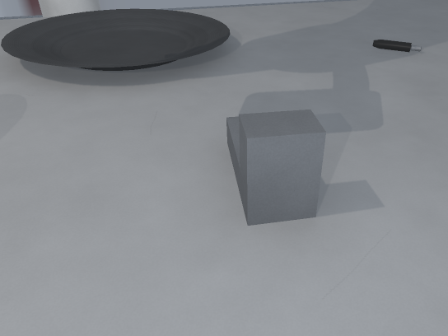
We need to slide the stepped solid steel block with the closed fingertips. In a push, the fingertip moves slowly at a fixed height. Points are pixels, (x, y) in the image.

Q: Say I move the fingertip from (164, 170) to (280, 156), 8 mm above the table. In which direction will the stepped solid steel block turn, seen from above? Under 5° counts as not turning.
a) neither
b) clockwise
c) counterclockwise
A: b

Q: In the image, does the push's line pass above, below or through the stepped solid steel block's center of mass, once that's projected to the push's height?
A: Above it

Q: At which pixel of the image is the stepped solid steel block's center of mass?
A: (269, 158)

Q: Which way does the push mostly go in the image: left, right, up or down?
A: right
